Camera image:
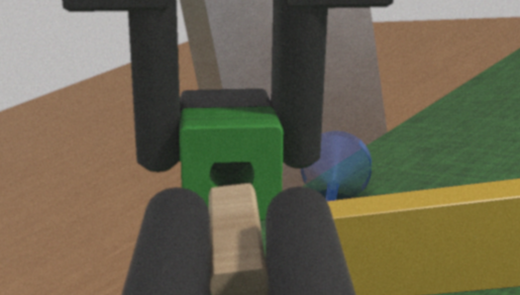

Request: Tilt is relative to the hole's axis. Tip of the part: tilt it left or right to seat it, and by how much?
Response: Left by 2°
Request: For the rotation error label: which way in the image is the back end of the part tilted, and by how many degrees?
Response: Left, 2°
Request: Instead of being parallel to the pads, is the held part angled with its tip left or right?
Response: Left
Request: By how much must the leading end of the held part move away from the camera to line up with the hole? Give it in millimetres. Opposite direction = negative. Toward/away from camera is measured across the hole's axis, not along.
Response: 4.1
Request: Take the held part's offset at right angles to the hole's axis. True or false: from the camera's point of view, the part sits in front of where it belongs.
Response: True
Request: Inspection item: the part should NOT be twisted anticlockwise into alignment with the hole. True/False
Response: True
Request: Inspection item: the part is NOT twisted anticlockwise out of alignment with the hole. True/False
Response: False
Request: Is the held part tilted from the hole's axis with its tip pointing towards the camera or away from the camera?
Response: Towards
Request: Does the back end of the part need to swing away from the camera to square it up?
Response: No
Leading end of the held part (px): (232, 197)
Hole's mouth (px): (231, 175)
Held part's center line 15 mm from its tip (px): (235, 239)
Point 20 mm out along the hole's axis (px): (238, 216)
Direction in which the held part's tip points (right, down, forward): [-0.04, -0.35, 0.94]
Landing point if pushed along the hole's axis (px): (225, 155)
